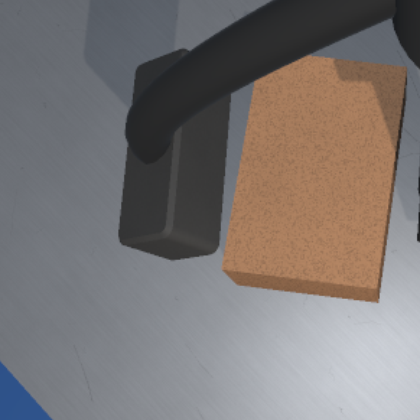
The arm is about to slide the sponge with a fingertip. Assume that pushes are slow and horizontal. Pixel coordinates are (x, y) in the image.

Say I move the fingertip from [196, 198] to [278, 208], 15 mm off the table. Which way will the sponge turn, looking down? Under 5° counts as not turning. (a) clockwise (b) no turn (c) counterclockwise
c
